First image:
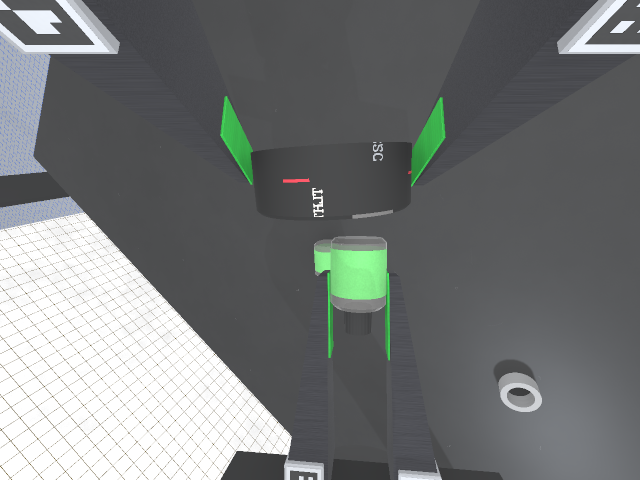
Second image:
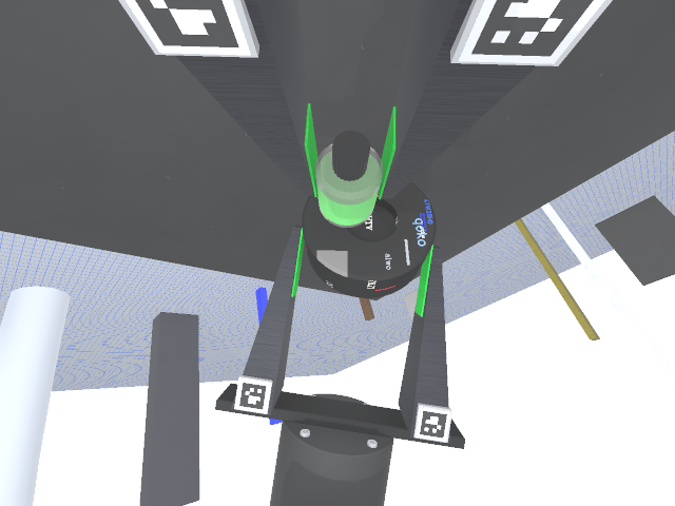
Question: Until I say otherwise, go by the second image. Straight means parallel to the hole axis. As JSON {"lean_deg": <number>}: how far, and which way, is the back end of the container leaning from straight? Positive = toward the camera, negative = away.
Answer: {"lean_deg": 10.1}
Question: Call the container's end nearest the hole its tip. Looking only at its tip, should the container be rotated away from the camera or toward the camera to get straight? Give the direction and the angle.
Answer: Toward the camera, 10.1°
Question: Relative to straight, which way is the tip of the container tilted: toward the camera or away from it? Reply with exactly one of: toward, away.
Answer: away
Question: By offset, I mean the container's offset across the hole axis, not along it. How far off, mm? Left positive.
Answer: 12.8 mm
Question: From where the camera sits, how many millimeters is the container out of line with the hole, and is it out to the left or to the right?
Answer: 12.8 mm, to the left
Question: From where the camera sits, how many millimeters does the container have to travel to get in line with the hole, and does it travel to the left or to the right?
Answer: 12.8 mm, to the right
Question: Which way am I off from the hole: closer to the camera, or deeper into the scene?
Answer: Closer to the camera.
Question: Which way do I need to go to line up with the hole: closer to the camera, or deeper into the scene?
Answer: Deeper into the scene.
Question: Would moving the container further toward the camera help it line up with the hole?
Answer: No
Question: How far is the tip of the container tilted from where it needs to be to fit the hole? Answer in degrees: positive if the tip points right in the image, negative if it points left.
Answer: -2.4°
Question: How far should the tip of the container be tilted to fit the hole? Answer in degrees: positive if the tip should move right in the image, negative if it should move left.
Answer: +2.4°
